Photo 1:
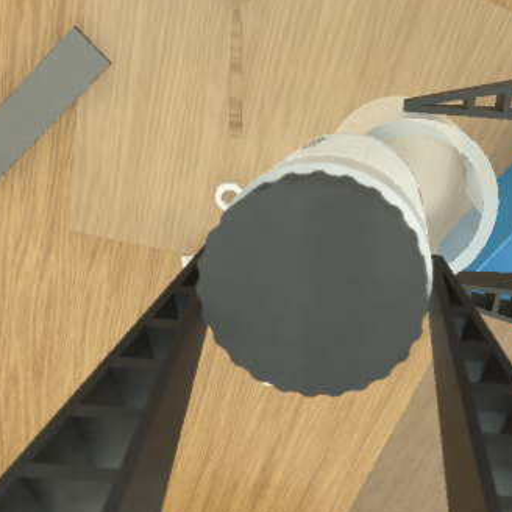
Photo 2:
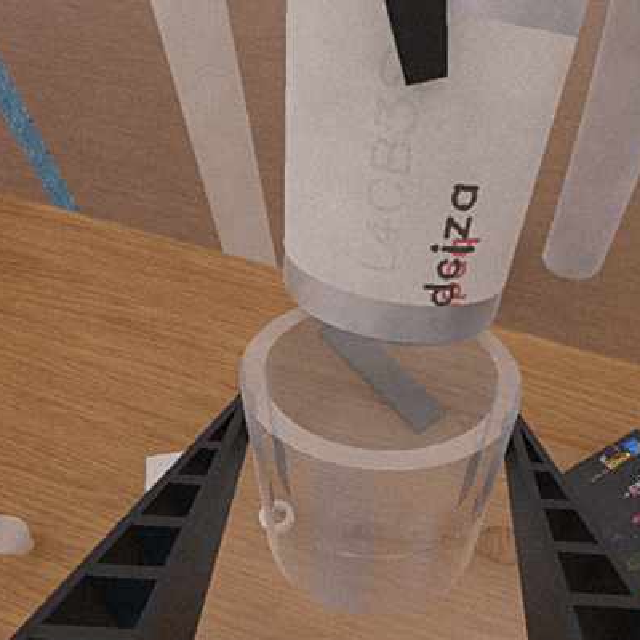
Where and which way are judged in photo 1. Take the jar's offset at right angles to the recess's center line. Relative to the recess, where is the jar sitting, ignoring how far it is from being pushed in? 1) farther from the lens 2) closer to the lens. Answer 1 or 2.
2

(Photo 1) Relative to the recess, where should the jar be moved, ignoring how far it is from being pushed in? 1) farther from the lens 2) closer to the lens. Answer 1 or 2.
1

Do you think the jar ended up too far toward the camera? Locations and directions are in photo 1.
Yes

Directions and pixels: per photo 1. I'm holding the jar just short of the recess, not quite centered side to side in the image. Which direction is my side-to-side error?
Leftward.

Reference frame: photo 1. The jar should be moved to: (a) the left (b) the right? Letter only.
b

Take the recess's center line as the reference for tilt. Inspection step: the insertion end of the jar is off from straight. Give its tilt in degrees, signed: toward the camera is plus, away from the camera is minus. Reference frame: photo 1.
-6°

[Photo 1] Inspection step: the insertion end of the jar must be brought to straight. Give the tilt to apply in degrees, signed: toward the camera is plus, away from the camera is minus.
6°

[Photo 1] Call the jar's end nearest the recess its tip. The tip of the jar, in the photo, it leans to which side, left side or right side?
right

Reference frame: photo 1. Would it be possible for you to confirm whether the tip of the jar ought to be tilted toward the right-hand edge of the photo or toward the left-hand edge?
It ought to be tilted toward the left-hand edge.
